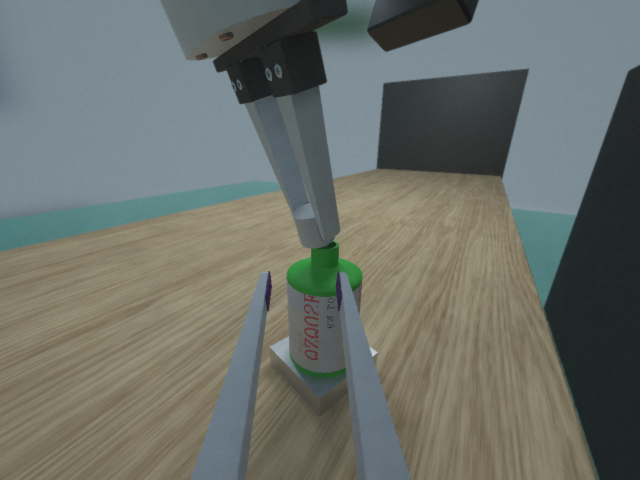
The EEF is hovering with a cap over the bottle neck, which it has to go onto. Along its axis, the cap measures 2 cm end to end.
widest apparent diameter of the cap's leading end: 36 px
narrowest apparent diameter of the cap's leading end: 18 px
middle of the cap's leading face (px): [318, 238]
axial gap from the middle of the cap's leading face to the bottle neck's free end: 3 mm
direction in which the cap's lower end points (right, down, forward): [0.22, 0.84, 0.51]
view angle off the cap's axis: 60 degrees
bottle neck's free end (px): [325, 244]
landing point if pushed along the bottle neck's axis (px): [318, 243]
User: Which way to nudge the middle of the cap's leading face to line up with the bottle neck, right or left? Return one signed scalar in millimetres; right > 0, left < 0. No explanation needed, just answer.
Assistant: 4
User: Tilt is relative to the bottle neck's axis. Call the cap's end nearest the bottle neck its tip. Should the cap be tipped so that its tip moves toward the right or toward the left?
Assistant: Its tip should move toward the left.
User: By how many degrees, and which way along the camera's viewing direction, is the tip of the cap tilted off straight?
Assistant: 11° away from the camera
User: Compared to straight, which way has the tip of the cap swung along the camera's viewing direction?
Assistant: Away from the camera
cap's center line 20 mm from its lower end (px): [310, 210]
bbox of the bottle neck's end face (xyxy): [310, 239, 339, 249]
